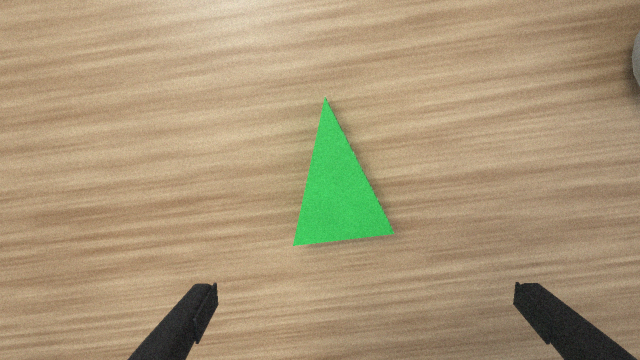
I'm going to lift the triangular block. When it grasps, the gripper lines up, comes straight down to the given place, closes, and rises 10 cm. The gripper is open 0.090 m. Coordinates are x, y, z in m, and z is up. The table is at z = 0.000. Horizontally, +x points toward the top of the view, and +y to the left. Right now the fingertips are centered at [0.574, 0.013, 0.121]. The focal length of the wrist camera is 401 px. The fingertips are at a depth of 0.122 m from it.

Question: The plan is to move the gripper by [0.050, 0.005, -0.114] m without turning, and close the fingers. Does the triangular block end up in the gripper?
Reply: Yes
